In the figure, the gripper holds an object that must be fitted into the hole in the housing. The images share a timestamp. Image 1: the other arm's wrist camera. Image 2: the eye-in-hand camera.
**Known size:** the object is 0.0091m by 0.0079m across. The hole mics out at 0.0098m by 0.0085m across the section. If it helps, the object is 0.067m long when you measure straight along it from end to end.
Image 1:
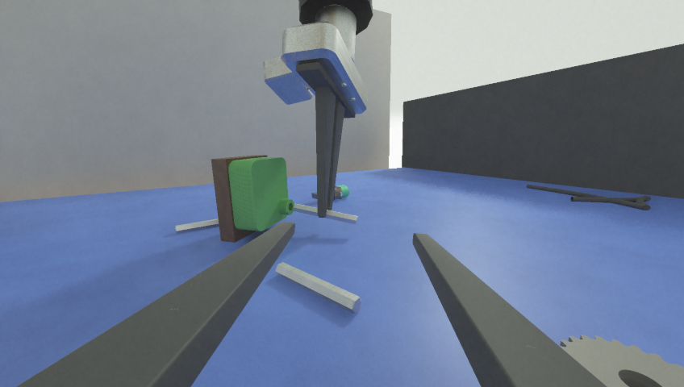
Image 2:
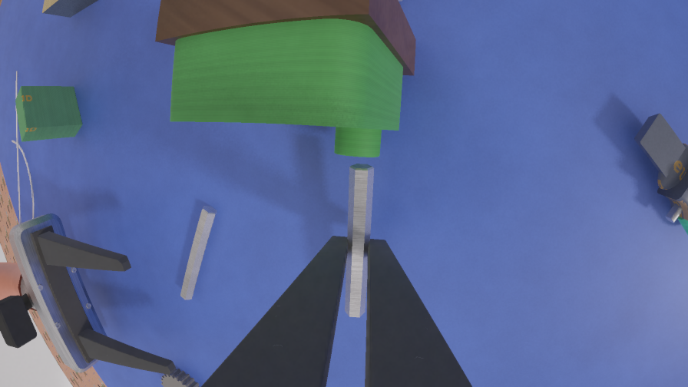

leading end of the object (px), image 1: (295, 207)
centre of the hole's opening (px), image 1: (290, 207)
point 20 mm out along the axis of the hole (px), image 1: (308, 208)
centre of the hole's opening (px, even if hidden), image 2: (356, 154)
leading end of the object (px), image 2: (361, 166)
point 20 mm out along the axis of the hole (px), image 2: (353, 207)
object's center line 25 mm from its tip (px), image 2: (359, 228)
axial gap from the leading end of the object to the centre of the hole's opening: 4.0 mm
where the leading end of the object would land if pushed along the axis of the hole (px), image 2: (362, 155)
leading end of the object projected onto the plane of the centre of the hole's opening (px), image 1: (291, 207)
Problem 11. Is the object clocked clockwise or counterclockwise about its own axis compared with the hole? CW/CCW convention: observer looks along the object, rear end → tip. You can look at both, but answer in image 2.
clockwise
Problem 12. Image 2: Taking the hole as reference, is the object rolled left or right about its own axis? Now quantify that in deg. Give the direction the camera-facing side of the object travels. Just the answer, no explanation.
14.5° right
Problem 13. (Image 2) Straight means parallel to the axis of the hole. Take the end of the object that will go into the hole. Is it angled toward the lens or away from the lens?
Toward the lens
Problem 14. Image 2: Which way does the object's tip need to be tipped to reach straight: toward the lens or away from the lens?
Away from the lens, by 7.6°.
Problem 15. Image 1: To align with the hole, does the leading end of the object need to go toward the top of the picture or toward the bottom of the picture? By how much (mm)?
0.0 mm
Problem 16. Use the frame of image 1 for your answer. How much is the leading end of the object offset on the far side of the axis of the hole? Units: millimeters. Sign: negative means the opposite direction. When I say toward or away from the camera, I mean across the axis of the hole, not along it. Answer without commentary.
2.1
